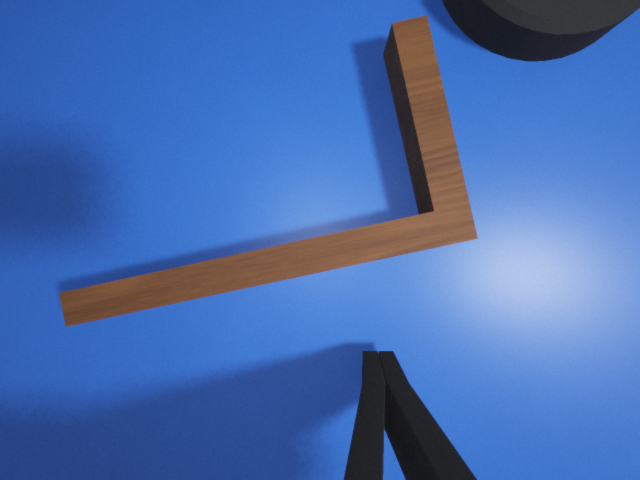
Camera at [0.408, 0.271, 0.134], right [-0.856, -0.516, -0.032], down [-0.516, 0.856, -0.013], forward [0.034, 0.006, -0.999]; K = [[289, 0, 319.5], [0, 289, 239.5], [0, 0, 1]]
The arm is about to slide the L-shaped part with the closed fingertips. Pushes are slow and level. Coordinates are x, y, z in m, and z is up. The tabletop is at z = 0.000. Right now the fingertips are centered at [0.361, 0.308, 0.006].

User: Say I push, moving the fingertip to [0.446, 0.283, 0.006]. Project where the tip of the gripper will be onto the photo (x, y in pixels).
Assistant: [242, 222]

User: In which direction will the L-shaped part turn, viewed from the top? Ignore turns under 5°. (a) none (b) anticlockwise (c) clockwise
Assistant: c
